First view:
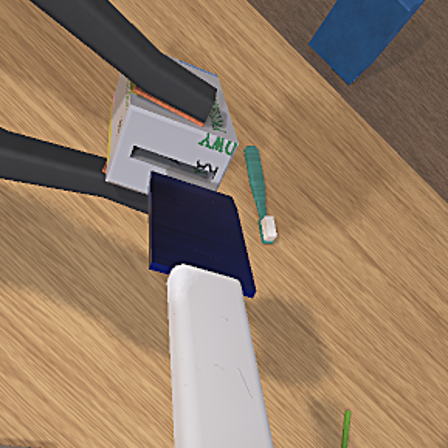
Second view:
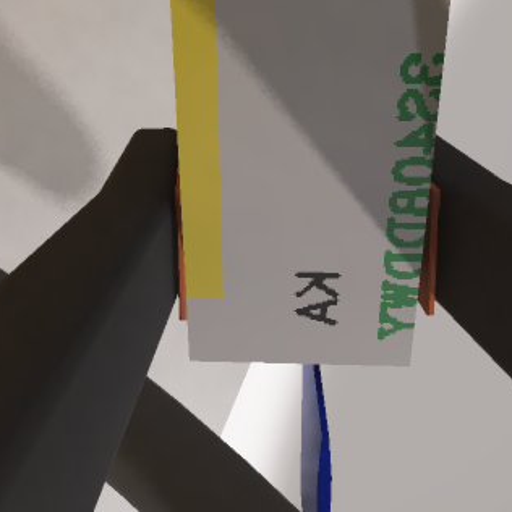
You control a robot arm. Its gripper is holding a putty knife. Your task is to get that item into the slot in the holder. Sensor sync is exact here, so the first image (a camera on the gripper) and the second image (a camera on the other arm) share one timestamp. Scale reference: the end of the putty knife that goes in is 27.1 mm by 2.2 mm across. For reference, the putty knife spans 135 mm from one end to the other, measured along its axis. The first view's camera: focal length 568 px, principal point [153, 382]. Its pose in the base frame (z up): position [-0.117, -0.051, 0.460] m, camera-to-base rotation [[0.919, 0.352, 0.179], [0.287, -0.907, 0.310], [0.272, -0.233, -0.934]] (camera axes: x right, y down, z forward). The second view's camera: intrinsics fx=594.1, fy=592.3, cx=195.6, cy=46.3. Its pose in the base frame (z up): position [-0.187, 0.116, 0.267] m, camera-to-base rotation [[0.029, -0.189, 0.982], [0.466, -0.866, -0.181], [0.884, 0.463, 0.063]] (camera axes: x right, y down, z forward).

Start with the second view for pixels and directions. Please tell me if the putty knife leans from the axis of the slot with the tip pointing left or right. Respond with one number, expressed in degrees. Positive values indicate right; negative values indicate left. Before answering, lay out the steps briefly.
Tip at [316, 364]
30 mm back along its center line: [313, 489]
If it were straight, that would be at [311, 485]
The difference has a component of 1.9 px right
At about 5.51 px/mm, that's 1.9 / 5.51 = 0.3 mm
Its tail end leans asin(0.3 / 30) = 1° that way, so its tip points left
So: -1

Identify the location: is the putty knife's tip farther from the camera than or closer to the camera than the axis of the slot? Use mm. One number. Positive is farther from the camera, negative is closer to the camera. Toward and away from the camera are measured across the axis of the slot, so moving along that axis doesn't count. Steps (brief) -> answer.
The second view: tip at [316, 364], slot at [285, 262]
The first view: tip at [191, 185], slot at [172, 165]
Let g be the gap along the axis, d the offset away from the second view's camera, and s the offset to the right in the second view
s ≈ 5.5 mm
In the second view it looks 16.1 mm out along the axis: 0.77 g - 0.64 d + 0.02 s = 16.1
In the first view it looks 5.0 mm across the axis (right is positive): 0.94 d + 0.35 s = 5.0
Solving: g = 23.5 mm, d = 3.3 mm
So: 3.3

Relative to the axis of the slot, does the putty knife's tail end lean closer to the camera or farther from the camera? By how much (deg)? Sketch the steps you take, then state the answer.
Tip at [316, 364]
30 mm back along its center line: [313, 489]
If it were straight, that would be at [311, 485]
The difference has a component of 3.5 px closer to the camera
At about 5.45 px/mm, that's 3.5 / 5.45 = 0.6 mm
Its tail end leans asin(0.6 / 30) = 1° that way, so its tip points farther from the camera
So: Closer, 1 degree

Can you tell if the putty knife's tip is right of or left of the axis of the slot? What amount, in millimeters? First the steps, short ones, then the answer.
Tip at [316, 364], slot at [285, 262]
Gap along the axis ≈ 23.4 mm
Pushed straight in, it lands at [321, 252]
Its miss has a component of 35.8 px right
Scale that way ≈ 6.54 px/mm
Offset = 35.8 / 6.54 = 5.5 mm
So: Right, 5.5 mm

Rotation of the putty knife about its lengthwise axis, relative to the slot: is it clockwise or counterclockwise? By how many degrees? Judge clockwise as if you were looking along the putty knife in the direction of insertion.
Counterclockwise, 1 degree
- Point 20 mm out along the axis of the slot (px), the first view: [176, 194]
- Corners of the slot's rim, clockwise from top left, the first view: [133, 145], [214, 173], [209, 184], [129, 157]
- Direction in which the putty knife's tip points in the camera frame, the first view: [-0.01, -0.71, 0.71]
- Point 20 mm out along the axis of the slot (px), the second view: [283, 361]
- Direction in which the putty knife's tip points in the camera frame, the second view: [-0.04, -0.95, -0.31]
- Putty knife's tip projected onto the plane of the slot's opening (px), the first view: [186, 151]

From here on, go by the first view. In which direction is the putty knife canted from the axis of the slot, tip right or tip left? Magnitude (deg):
Right, 1 degree
